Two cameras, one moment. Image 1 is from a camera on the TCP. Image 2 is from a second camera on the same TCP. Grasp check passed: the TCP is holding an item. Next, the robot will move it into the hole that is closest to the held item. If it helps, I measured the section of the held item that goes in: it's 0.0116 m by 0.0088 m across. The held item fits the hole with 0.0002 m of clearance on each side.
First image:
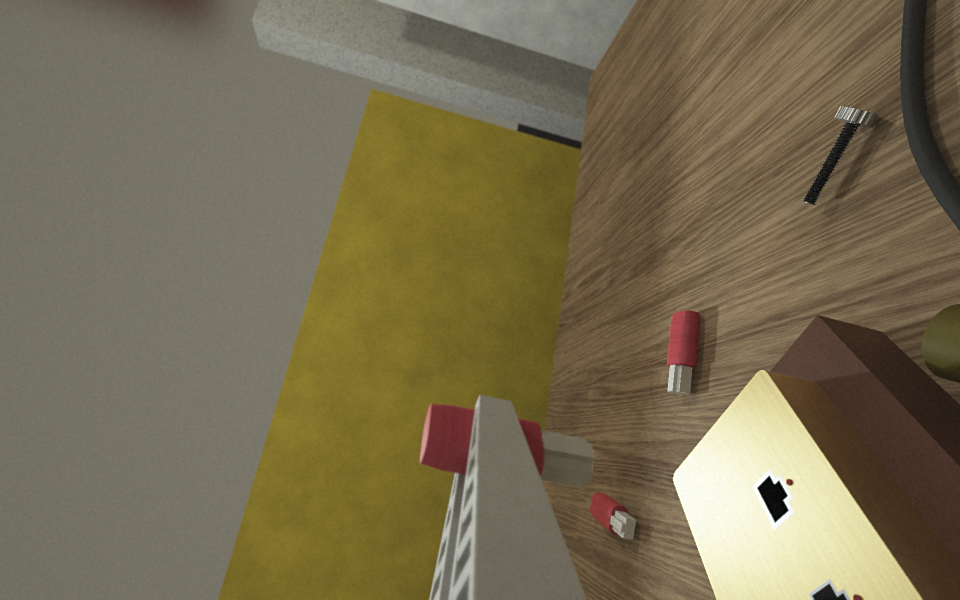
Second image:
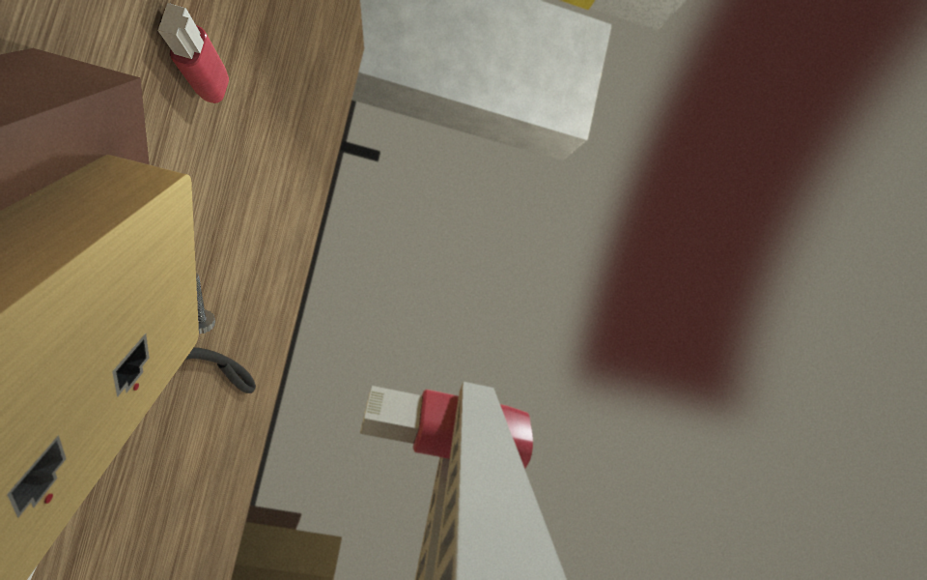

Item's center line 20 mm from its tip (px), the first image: (519, 450)
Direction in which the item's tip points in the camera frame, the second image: [-0.96, -0.23, -0.14]
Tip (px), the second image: (365, 409)
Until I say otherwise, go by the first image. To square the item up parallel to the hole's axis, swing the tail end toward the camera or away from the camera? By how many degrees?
0°
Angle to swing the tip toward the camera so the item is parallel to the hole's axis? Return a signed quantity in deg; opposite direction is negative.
0
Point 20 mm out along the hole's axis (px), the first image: (713, 487)
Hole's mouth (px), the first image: (772, 498)
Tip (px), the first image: (586, 462)
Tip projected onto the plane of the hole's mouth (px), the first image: (771, 498)
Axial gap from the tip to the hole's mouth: 60 mm
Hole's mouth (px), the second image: (131, 364)
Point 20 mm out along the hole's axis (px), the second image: (212, 379)
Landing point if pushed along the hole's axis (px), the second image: (132, 363)
